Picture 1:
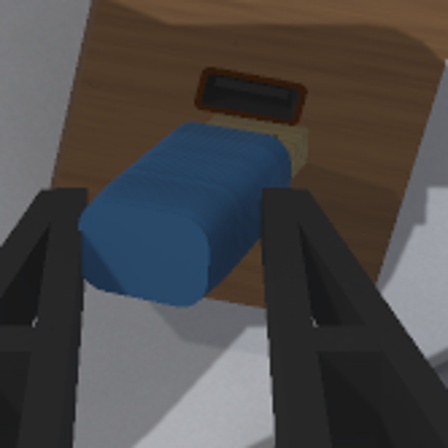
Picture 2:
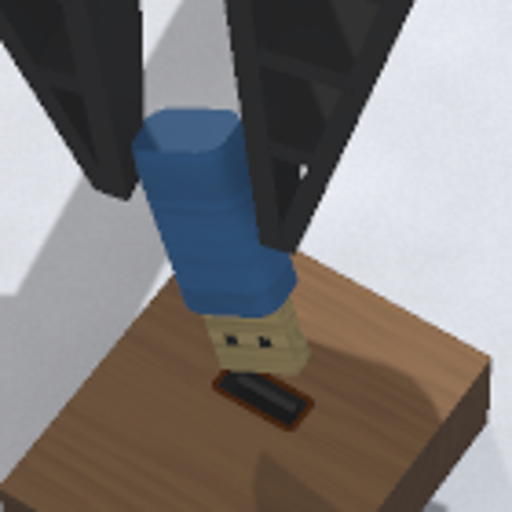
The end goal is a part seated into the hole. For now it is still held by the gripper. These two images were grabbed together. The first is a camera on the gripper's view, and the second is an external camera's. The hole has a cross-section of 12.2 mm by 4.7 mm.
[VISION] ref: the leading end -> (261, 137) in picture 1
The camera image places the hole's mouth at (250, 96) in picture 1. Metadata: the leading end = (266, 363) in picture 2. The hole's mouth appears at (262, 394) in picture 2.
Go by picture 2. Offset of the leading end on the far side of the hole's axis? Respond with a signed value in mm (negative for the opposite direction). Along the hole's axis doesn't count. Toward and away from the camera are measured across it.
-0.6

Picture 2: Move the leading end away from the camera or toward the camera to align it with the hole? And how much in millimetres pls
Away, 0.6 mm

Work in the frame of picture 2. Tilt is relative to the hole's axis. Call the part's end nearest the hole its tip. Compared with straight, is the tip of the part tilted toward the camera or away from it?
The tip is tilted 22° toward the camera.

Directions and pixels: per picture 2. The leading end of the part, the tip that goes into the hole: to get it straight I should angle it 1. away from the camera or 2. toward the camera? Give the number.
1

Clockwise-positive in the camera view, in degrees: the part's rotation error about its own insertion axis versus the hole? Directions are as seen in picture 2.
-12°

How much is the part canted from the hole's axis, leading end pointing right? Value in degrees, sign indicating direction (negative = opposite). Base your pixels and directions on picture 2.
13

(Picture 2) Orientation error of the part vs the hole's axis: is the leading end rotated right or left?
Right
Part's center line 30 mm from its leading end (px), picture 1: (175, 221)
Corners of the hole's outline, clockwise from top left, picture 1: (208, 72), (300, 89), (292, 120), (200, 103)
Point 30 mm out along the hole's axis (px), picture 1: (263, 238)
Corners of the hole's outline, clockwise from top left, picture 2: (236, 361), (309, 403), (289, 427), (217, 386)
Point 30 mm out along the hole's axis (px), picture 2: (256, 277)
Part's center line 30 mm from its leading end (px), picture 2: (204, 187)
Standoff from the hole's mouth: 9.2 mm
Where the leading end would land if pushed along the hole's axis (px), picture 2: (268, 397)
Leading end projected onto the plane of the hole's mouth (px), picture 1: (257, 98)

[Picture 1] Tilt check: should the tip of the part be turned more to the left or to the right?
left

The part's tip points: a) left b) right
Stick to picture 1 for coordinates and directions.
b
